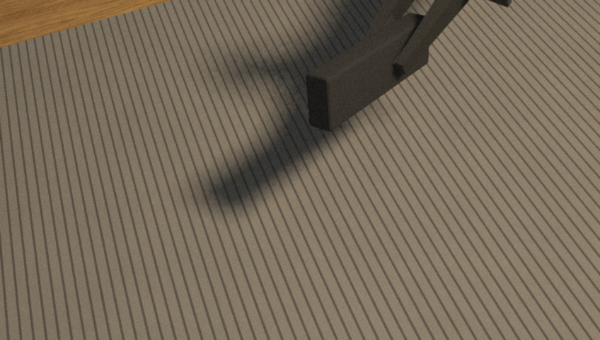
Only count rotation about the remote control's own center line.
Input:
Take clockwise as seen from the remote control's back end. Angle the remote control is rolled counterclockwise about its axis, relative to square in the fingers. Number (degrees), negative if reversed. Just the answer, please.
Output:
-11.1
